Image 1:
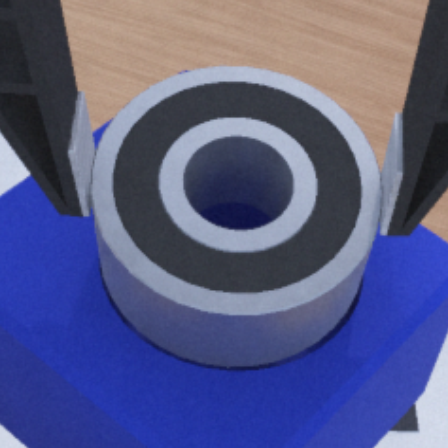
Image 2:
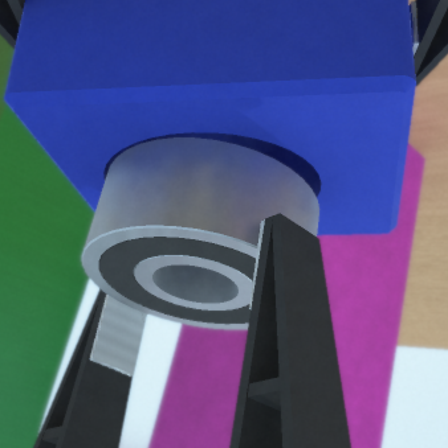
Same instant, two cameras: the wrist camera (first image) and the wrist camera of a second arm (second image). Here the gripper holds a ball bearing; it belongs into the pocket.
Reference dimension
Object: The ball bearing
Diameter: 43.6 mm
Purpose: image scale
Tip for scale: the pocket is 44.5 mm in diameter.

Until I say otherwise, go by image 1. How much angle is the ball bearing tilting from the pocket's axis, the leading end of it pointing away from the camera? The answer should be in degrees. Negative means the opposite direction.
10
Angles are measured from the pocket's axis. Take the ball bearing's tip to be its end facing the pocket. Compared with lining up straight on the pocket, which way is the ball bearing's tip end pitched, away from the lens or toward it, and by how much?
Away from the lens, 10°
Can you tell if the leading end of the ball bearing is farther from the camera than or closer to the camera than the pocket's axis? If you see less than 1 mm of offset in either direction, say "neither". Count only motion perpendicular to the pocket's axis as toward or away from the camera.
neither
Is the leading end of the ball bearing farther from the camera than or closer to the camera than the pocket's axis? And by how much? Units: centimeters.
0.0 cm
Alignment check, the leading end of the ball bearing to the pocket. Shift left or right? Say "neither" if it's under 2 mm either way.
neither
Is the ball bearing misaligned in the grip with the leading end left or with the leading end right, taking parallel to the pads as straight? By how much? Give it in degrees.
2° left
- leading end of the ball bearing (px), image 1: x=233, y=245
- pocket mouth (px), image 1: x=233, y=259
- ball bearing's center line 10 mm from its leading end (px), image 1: x=236, y=212
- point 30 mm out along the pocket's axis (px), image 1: x=245, y=127
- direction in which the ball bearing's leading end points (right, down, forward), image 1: [-0.11, 0.41, 0.91]
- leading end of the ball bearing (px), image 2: x=212, y=202
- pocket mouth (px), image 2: x=213, y=185
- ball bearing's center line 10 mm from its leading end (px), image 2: x=203, y=245
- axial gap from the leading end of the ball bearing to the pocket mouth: 0.4 cm
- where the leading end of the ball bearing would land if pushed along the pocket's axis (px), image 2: x=213, y=185
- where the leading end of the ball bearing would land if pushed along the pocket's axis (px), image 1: x=232, y=259
